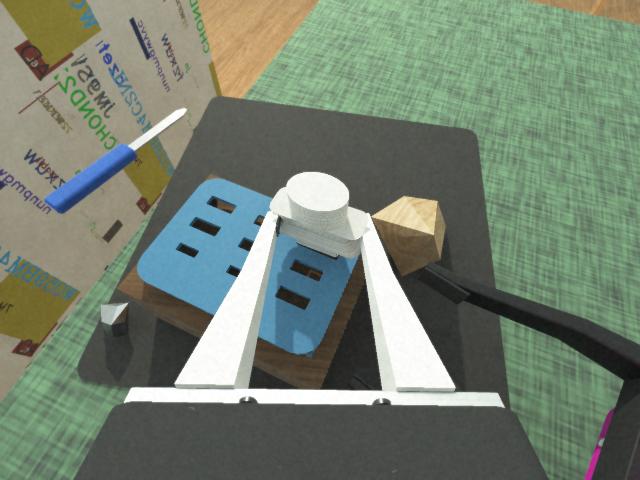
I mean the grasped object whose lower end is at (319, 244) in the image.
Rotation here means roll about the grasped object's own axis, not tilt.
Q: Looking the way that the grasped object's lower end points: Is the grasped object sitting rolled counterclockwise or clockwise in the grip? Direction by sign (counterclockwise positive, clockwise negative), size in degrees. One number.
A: -23.6
